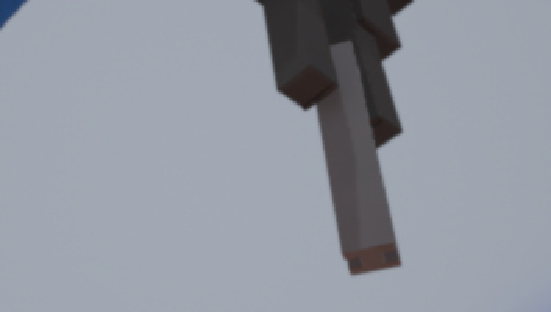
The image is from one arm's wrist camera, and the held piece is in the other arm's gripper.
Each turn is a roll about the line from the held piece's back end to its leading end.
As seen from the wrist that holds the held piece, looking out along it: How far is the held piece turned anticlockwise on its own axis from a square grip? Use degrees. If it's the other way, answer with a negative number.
28

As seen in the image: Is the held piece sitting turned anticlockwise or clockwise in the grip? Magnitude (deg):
clockwise, 28°
